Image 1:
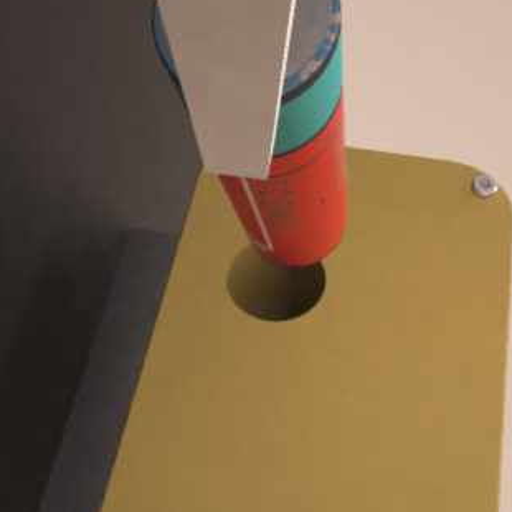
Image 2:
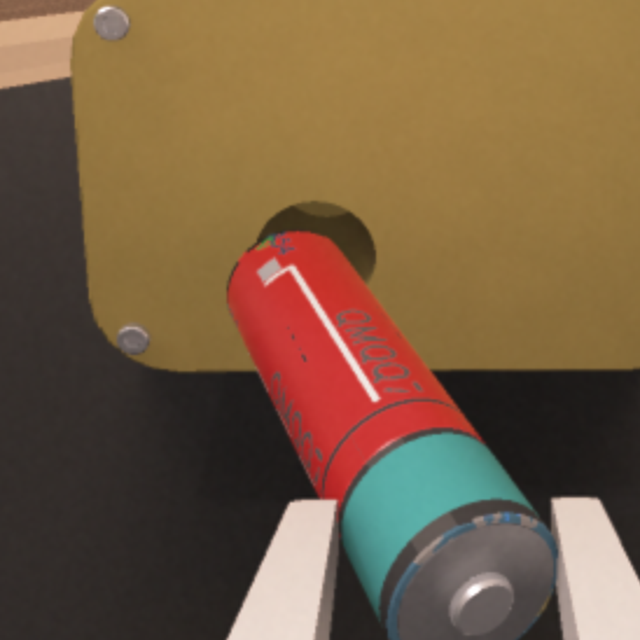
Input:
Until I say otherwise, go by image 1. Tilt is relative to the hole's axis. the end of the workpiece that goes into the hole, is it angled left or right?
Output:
right
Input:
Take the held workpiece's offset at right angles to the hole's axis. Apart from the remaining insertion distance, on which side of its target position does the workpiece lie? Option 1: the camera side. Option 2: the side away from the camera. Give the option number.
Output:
2
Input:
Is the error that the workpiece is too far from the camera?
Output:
Yes
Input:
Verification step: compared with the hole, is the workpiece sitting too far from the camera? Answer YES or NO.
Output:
YES
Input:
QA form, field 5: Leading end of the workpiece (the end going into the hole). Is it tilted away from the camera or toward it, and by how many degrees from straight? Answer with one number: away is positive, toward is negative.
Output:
20°
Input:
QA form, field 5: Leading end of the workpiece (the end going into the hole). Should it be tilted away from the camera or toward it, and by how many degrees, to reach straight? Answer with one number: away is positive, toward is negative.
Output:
-20°
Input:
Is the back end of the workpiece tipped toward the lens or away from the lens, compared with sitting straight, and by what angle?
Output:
Toward the lens, 20°
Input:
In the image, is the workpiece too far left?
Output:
No
